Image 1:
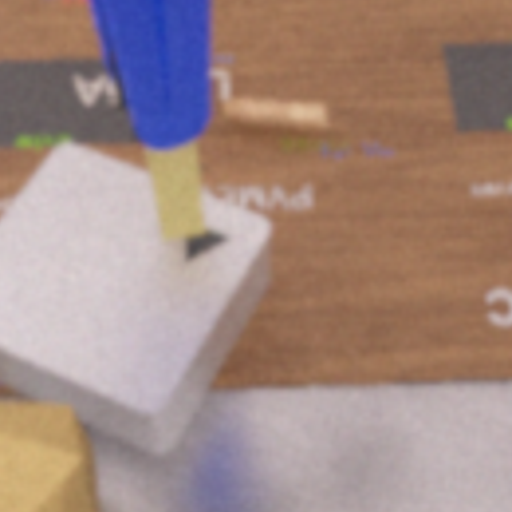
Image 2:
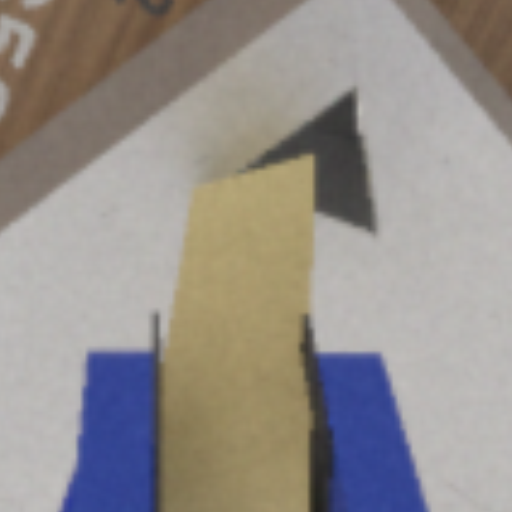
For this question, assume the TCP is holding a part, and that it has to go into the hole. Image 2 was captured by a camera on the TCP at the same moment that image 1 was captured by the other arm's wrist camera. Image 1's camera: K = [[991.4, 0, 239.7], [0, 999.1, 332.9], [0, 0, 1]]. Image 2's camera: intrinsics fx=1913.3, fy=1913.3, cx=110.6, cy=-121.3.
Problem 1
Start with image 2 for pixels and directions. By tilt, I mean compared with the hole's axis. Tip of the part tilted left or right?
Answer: Right
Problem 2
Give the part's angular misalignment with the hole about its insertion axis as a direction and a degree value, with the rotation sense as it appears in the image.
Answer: clockwise 20 deg
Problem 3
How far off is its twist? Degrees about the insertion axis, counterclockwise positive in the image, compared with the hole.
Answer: -20
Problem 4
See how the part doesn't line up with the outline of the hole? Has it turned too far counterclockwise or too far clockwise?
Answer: clockwise
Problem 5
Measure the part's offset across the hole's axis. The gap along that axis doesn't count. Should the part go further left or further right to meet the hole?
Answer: right
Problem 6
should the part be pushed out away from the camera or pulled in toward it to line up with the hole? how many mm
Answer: pulled in toward the camera, 2.9 mm
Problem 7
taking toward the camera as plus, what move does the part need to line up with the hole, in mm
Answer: +2.9 mm
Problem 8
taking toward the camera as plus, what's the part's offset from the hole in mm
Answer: -2.9 mm
